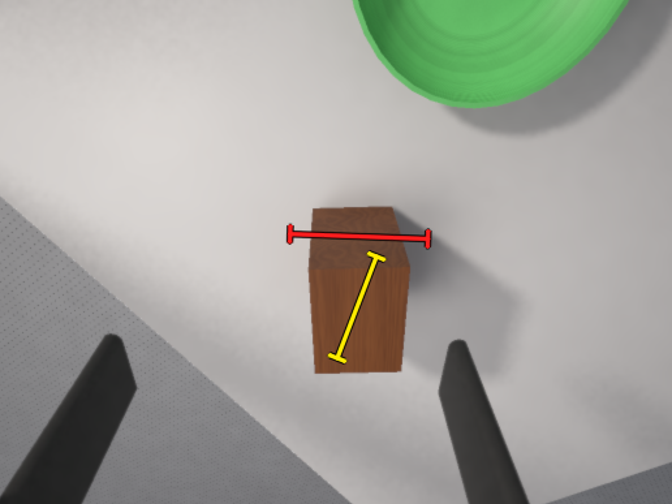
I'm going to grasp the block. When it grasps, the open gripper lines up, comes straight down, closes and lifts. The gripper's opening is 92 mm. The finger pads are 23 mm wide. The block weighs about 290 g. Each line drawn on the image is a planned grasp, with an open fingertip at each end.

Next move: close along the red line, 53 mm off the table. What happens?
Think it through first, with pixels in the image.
Open fingertips: (290, 234) and (427, 238)
Way in: clear.
The fingers overlap it by 41 mm from their tips.
Width at the pads: 60 mm
Once gripped, the pads press on it head-on.
Weight: about 290 g
Center of mass: (355, 286), 40 mm horizontally from the middle of where it's gripped
The pads can hold that.
Answer: It's held firmly, and lifts cleanly.
